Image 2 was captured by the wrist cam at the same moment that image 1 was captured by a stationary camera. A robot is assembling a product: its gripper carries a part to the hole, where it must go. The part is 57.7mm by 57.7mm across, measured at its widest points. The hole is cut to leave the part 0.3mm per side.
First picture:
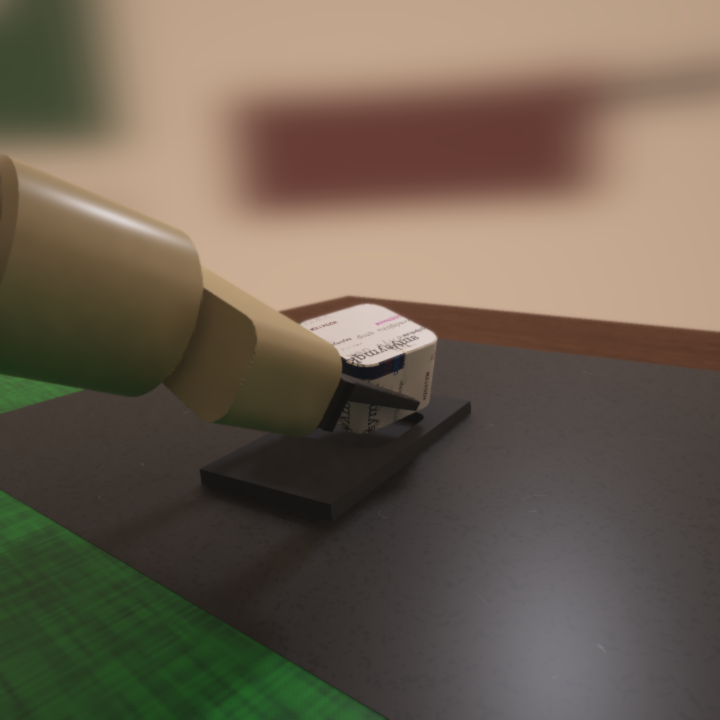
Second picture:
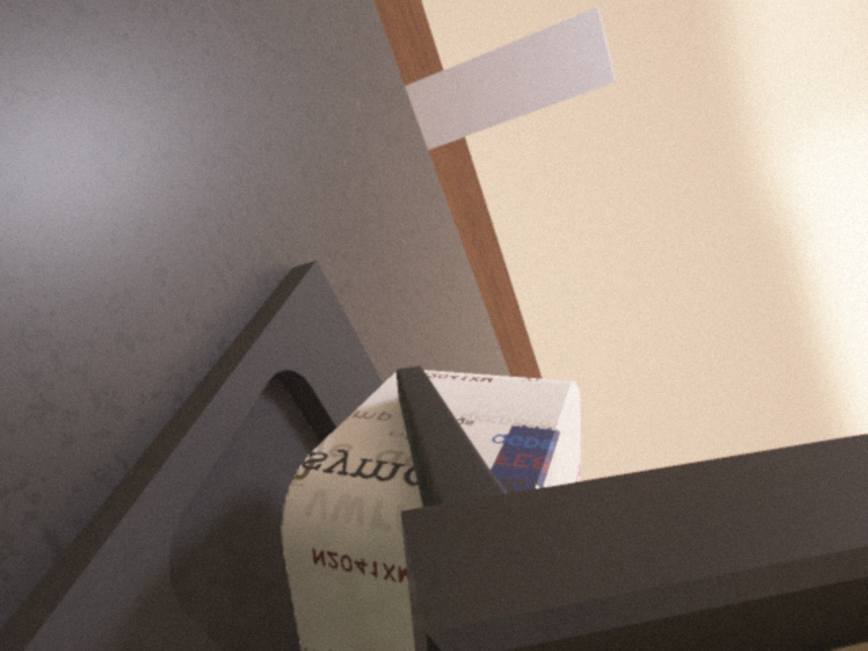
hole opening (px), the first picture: (360, 423)
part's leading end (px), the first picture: (362, 396)
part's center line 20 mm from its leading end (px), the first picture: (364, 364)
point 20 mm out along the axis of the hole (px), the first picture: (358, 389)
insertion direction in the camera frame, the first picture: [0.06, 0.96, 0.26]
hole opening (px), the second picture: (302, 533)
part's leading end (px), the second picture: (370, 530)
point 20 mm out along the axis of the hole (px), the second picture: (383, 524)
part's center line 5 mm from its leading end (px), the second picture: (392, 534)
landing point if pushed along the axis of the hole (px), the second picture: (309, 536)
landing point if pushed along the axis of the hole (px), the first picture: (364, 423)

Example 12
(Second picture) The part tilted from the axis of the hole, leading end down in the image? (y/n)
no

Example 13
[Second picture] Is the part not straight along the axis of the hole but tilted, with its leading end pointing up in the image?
yes

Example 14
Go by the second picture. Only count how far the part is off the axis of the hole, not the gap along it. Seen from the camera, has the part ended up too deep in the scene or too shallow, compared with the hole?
Too deep

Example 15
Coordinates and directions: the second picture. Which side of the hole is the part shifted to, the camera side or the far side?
The far side, 2 mm.

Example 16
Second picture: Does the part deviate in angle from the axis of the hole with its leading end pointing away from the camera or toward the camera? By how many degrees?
5° toward

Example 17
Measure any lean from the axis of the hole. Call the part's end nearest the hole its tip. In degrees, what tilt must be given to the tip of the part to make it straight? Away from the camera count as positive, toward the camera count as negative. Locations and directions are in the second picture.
+5°

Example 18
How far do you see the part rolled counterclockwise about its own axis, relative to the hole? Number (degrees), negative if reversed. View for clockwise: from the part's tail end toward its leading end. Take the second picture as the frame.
-16

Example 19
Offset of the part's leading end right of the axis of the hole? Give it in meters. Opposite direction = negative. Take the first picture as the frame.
+0.002

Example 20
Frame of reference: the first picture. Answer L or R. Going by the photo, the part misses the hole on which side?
R
